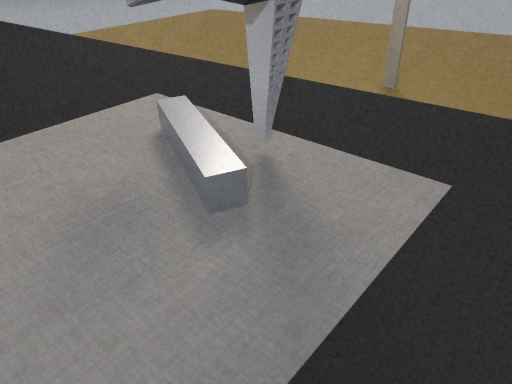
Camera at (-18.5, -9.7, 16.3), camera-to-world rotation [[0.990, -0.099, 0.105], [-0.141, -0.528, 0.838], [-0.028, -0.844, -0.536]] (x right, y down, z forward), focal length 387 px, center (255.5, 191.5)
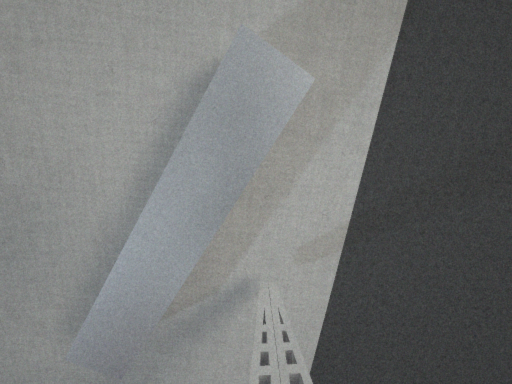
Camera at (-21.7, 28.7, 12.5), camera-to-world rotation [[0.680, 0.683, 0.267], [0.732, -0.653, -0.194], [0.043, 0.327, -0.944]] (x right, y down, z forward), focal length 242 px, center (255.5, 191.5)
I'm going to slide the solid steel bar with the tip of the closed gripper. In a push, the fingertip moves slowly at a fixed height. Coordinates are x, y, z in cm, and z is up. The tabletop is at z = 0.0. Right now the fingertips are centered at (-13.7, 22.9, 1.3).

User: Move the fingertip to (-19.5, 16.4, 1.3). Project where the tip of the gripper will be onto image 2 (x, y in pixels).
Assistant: (112, 296)

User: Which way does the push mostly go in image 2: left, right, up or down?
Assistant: left

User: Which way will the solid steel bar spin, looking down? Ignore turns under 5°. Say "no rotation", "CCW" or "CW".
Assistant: CW

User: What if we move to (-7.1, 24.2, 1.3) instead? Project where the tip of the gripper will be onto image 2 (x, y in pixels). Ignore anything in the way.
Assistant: (352, 337)

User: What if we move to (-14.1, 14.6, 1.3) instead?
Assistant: (166, 360)

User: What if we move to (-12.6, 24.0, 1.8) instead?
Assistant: (296, 294)
